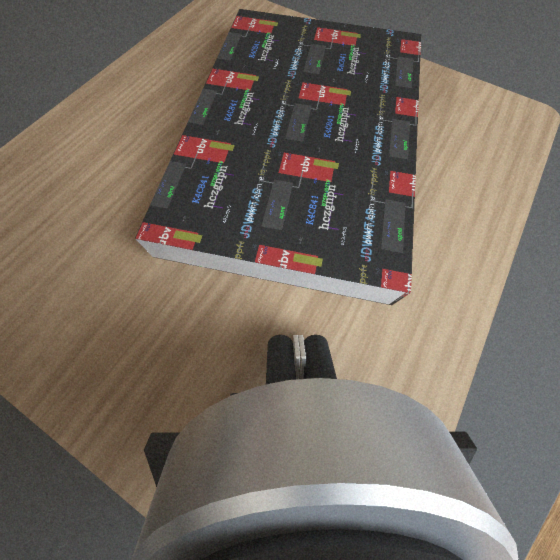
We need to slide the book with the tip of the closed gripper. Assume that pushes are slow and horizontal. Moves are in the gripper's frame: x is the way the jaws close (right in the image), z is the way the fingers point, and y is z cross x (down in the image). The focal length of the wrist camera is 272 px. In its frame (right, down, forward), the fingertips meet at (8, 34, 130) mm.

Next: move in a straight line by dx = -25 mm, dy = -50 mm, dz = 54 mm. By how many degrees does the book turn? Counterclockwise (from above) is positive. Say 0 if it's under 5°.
-9

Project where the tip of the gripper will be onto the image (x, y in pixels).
(251, 218)

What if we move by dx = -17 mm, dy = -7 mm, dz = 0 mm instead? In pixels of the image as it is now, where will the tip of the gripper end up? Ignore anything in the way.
(262, 338)
